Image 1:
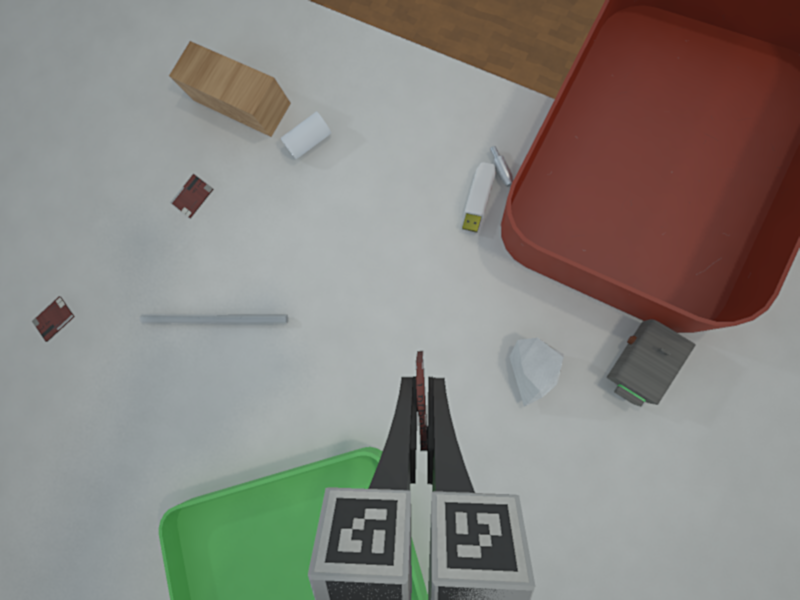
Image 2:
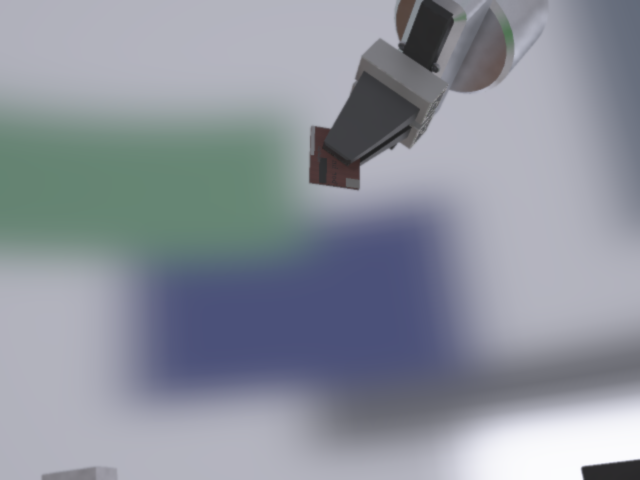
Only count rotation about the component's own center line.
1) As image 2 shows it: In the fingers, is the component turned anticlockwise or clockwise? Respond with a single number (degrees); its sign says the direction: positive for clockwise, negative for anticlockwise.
4
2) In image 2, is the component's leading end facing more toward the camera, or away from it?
toward
